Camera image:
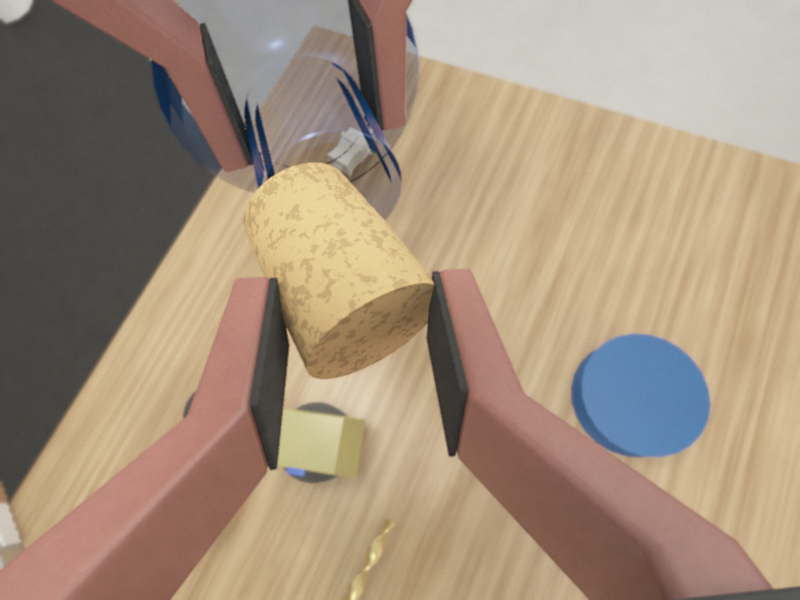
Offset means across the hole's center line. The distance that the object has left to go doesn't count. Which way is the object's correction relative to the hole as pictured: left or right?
Right

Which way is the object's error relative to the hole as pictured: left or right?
Left

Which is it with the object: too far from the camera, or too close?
Too close to the camera, 4 mm.

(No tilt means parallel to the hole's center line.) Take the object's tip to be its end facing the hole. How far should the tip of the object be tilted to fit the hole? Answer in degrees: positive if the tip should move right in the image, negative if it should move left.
+13°

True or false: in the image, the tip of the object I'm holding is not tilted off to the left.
False

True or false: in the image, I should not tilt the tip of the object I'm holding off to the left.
True

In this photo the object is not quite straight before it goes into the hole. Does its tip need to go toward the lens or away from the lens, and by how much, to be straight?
Away from the lens, 12°
